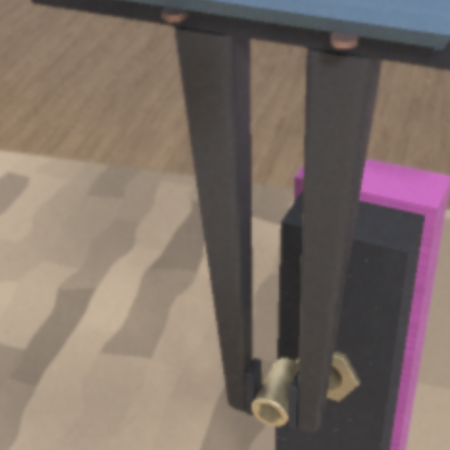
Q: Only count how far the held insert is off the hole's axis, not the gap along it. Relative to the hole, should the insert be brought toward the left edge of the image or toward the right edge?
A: It should be brought toward the right edge.

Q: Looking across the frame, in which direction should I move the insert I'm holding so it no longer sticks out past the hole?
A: To the right.
